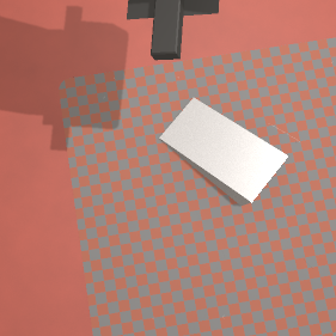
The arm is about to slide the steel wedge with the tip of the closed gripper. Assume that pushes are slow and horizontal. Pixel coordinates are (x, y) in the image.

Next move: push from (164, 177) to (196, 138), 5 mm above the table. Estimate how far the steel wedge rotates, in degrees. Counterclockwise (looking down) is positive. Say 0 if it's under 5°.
-26
